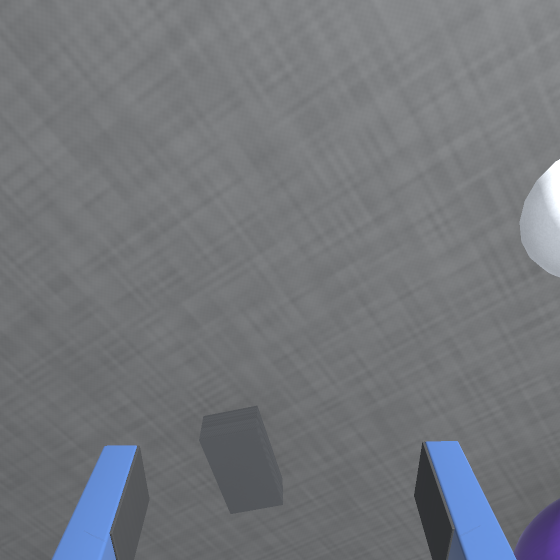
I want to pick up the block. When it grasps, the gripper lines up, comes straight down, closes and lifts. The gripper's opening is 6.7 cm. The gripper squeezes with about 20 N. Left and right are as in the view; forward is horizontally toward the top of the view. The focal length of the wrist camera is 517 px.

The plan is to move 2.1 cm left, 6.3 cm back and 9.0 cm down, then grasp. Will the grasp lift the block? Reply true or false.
true

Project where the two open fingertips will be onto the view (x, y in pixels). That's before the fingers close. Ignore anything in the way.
(159, 416) and (306, 414)

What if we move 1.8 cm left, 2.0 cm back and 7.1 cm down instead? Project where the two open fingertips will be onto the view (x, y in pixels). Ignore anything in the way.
(146, 365) and (320, 363)

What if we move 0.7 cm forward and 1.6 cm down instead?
(154, 406) and (406, 403)

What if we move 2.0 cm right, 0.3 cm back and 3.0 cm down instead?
(236, 400) and (460, 397)

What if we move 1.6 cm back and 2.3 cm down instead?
(169, 450) and (393, 447)

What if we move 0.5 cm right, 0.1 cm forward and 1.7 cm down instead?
(177, 421) and (422, 418)

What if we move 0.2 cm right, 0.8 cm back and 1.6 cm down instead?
(168, 448) and (406, 444)
